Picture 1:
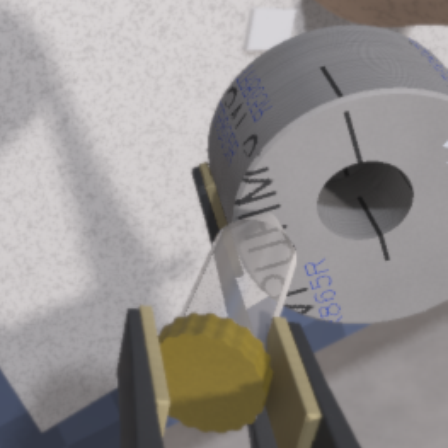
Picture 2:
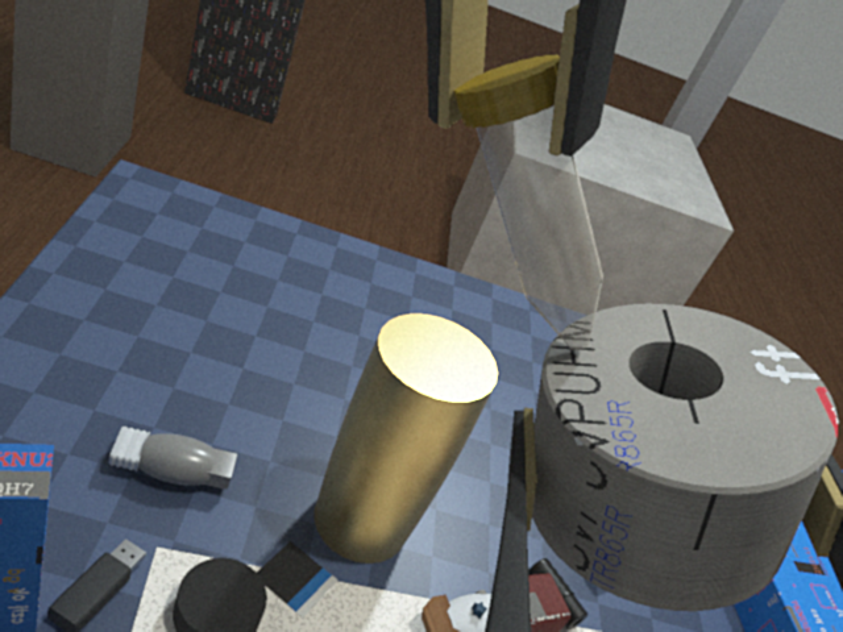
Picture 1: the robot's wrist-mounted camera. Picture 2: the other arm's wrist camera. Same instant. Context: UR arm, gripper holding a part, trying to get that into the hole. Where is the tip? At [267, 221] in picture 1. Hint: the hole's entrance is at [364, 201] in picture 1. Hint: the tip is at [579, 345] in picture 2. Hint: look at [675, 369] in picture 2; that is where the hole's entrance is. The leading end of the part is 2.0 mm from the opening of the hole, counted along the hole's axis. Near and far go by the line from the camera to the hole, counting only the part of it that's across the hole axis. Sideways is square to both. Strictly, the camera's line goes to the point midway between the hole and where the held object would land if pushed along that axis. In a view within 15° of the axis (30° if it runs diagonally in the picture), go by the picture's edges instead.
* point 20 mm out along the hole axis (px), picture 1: [393, 252]
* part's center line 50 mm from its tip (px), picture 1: [216, 349]
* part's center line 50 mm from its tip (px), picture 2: [521, 127]
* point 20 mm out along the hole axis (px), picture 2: [695, 292]
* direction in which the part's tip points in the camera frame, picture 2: [0.31, 0.86, 0.40]
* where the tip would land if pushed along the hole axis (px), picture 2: [578, 352]
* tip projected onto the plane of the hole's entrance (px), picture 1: [265, 216]

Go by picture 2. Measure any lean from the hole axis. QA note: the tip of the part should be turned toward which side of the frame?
Left

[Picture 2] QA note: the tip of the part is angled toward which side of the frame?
Right

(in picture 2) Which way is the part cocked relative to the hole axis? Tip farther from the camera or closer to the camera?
closer

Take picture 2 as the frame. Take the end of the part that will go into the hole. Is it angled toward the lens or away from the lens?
Toward the lens

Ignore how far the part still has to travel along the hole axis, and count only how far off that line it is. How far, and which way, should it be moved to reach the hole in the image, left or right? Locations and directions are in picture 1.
20 mm right

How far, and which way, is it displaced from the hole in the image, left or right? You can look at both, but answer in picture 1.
20 mm left
